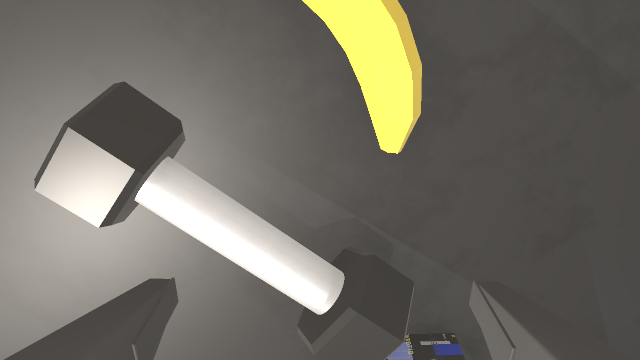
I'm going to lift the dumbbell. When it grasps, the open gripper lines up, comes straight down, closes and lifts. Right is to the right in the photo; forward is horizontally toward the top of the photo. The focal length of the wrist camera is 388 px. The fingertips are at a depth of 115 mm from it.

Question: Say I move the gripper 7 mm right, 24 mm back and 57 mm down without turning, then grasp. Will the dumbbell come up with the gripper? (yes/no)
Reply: no

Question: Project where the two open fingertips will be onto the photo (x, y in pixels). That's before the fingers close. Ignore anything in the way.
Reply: [243, 252] and [435, 253]

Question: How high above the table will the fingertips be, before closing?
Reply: 34 mm
